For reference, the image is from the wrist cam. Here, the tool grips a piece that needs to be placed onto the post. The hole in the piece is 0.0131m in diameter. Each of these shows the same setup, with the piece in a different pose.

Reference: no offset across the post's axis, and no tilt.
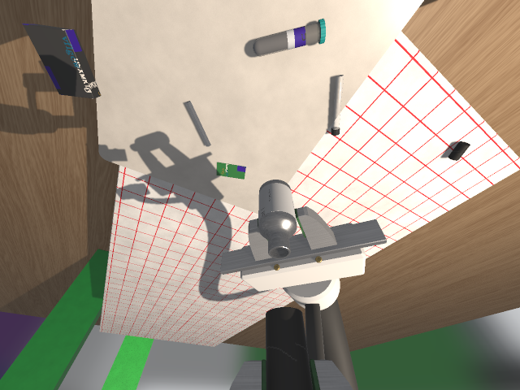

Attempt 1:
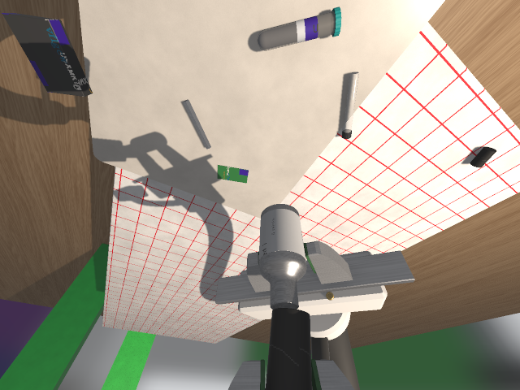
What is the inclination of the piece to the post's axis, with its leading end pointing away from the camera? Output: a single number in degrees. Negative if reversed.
-5
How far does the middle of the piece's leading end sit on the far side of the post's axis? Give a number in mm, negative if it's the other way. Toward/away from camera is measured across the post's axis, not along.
1.2

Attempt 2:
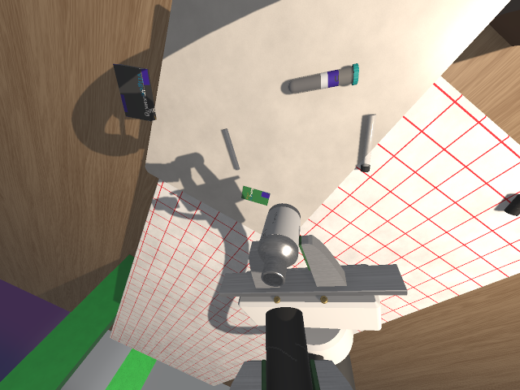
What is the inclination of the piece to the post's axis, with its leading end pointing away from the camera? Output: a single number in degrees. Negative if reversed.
-9

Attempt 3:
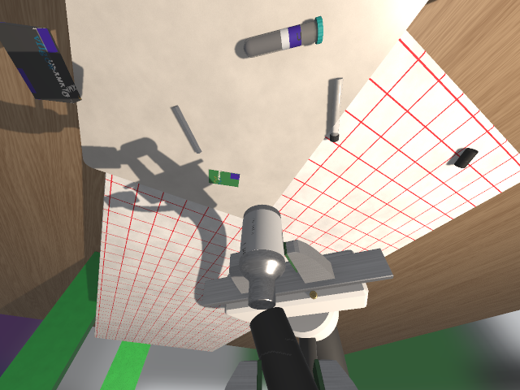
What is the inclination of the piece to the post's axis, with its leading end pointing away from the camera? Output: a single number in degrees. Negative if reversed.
5
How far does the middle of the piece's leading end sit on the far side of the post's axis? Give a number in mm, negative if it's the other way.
3.4

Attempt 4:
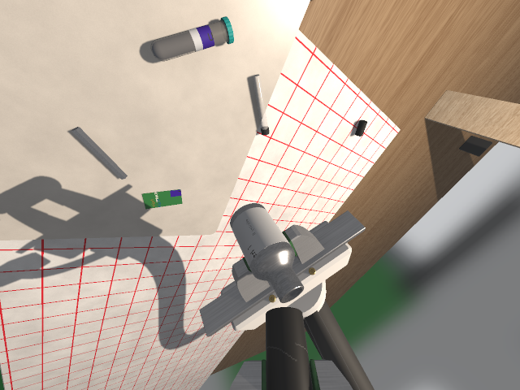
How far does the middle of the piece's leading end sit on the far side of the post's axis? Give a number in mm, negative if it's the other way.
2.8

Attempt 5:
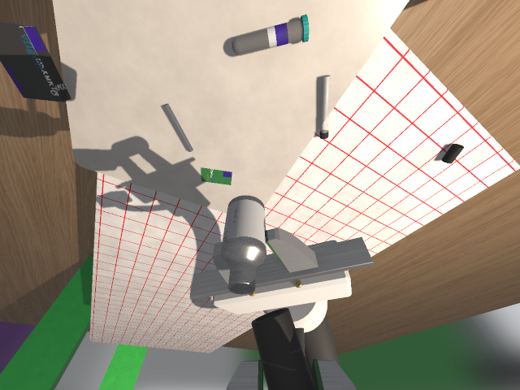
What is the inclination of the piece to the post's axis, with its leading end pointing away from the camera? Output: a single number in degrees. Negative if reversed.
-23
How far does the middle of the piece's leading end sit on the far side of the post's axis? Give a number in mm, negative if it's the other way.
-2.7

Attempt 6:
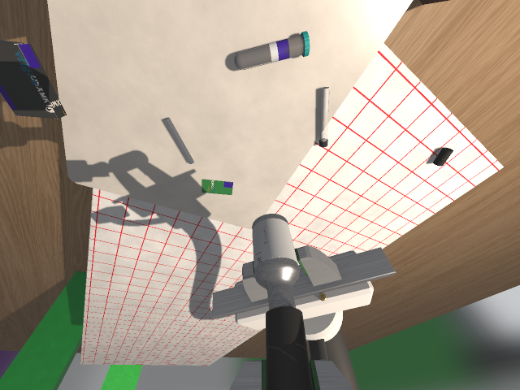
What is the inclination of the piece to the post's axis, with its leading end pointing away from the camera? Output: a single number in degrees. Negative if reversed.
-1
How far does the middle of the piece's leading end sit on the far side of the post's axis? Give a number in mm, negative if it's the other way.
-4.3

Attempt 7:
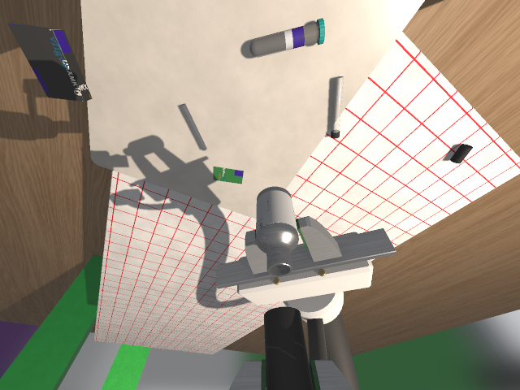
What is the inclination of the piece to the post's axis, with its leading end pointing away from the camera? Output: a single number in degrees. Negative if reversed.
2
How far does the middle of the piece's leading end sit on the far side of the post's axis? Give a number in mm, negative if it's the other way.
5.5
